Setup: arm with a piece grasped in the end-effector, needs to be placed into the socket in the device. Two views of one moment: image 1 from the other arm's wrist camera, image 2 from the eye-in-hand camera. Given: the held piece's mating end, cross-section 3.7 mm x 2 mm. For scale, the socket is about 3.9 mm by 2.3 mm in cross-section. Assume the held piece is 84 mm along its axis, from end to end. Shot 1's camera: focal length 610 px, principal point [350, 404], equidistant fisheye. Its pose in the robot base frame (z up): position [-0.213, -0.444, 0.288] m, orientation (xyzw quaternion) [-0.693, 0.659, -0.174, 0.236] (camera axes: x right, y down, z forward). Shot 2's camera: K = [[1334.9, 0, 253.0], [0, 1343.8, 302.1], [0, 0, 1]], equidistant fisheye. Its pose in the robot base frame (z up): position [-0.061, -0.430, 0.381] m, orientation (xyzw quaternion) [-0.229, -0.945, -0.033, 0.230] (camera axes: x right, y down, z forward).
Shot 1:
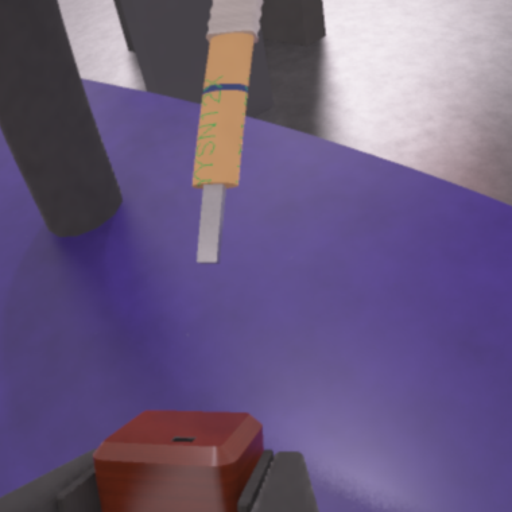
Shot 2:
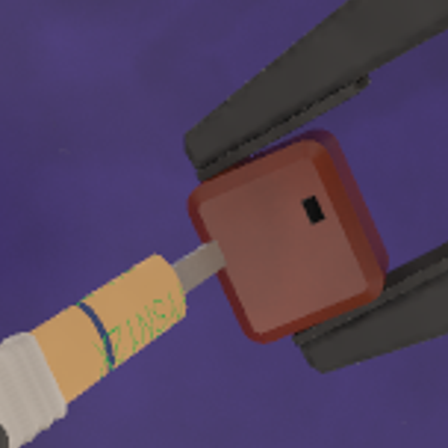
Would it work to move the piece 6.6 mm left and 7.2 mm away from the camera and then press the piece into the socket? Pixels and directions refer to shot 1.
No. That move goes the wrong way. Tilt the piece's tail end 7° left and 13° toward the camera, pivoting on its tip. Move the piece 6.6 mm left and 7.2 mm toward the camera. Then push it straight in.
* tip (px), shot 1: [208, 262]
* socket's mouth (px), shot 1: [183, 439]
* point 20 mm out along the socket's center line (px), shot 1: [174, 327]
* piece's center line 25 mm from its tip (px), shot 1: [220, 134]
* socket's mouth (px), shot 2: [313, 210]
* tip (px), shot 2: [215, 253]
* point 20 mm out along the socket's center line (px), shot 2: [296, 236]
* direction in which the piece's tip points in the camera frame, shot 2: [0.40, -0.31, 0.86]
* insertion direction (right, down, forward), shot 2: [0.16, -0.25, 0.95]
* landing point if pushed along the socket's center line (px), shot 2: [251, 211]
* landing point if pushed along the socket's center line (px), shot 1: [217, 424]

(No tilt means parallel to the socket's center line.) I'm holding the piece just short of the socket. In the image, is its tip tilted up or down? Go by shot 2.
Up

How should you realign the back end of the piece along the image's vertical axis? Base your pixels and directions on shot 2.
Tilt it up
